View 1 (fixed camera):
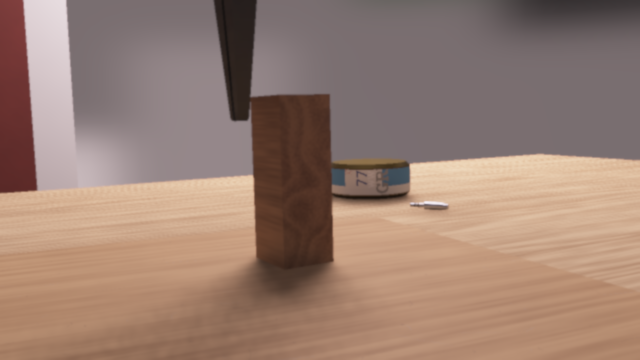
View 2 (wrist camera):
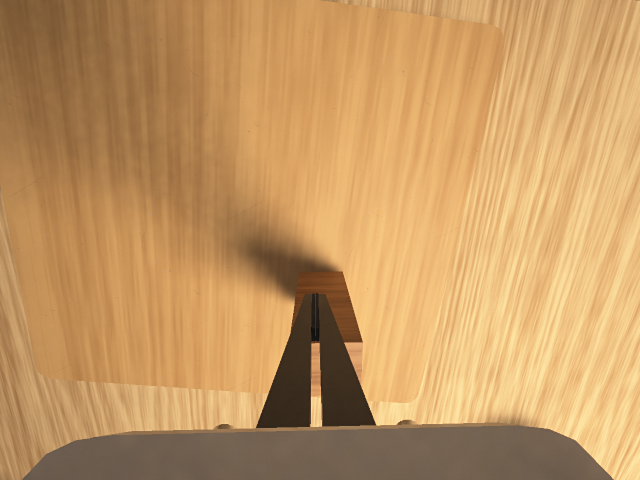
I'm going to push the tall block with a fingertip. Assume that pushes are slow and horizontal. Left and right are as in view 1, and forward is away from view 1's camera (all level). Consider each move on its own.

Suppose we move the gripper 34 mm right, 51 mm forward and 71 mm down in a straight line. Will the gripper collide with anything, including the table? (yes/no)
yes

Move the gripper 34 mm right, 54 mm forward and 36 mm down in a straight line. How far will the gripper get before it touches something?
About 18 mm

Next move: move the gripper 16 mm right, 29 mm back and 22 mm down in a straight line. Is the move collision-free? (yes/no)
yes
